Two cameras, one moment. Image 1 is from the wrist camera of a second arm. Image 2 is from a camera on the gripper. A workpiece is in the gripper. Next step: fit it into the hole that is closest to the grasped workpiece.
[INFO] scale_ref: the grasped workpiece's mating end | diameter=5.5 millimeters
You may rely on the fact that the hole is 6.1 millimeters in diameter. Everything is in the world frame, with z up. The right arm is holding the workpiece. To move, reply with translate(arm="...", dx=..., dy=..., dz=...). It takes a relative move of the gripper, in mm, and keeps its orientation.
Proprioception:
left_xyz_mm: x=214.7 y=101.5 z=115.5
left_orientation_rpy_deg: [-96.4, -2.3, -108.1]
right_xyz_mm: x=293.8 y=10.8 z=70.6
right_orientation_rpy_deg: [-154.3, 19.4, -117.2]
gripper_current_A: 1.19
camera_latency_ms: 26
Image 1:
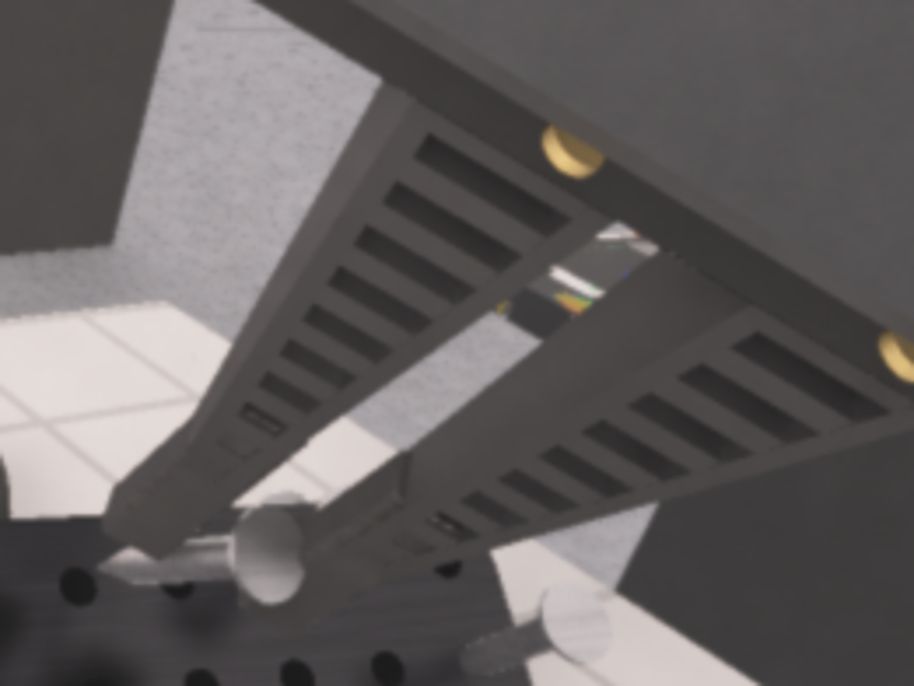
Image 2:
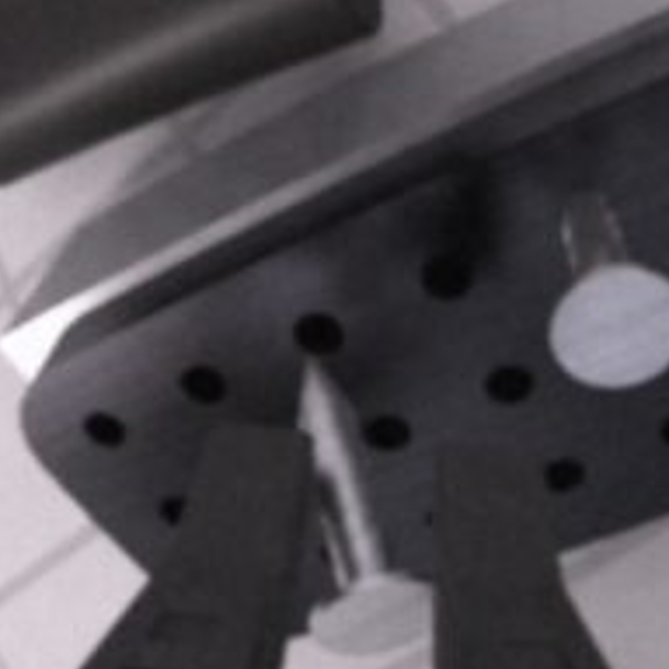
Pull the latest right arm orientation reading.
[-154.3, 19.4, -117.2]
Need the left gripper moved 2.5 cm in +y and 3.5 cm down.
translate(arm="left", dx=0.0, dy=25.0, dz=-35.0)
